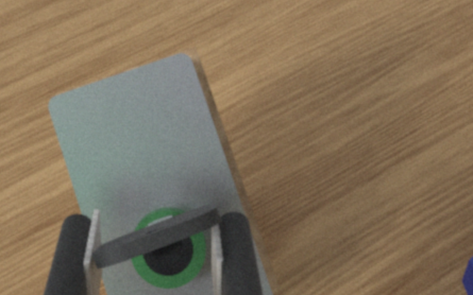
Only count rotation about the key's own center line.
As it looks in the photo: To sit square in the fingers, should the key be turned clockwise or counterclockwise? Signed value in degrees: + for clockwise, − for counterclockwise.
19
